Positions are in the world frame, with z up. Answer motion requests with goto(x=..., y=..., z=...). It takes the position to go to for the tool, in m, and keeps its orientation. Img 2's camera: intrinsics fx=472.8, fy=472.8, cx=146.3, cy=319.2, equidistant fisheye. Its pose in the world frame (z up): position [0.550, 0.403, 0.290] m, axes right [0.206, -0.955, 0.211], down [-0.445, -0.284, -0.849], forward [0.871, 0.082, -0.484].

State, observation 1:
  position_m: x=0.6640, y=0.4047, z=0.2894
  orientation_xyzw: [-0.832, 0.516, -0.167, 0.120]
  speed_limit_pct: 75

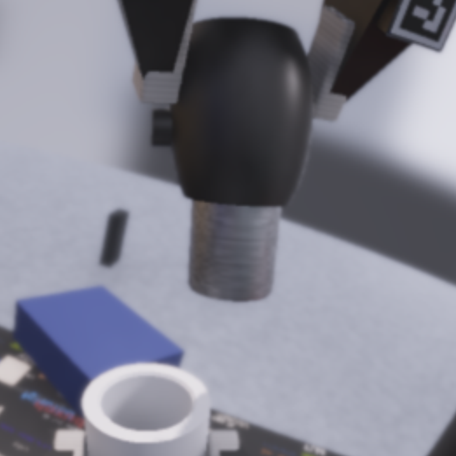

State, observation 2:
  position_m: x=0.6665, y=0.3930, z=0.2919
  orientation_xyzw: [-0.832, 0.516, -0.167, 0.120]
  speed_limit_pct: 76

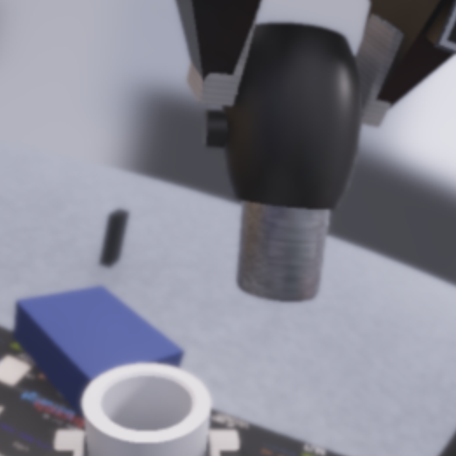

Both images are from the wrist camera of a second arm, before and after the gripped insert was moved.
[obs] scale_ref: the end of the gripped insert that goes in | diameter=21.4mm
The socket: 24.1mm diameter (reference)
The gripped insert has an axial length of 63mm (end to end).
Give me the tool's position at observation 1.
x=0.6640, y=0.4047, z=0.2894

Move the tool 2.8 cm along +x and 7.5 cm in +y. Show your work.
Now at x=0.6665, y=0.3930, z=0.2919
Move by x=0.0280, y=0.0750, z=0.0000
x: 0.6665 + 0.0280 = 0.6945
y: 0.3930 + 0.0750 = 0.4680
z: 0.2919 + 0.0000 = 0.2919
Final answer: goto(x=0.6945, y=0.4680, z=0.2919)
